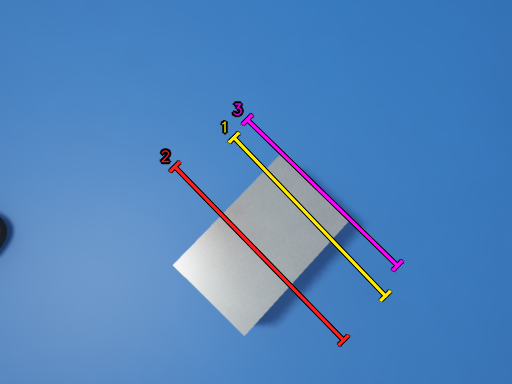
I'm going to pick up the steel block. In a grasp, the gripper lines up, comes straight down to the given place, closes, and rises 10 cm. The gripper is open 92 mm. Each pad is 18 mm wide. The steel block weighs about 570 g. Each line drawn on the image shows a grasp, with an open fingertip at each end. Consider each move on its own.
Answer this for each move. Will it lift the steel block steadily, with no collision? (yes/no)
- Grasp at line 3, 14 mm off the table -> yes
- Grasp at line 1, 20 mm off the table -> yes
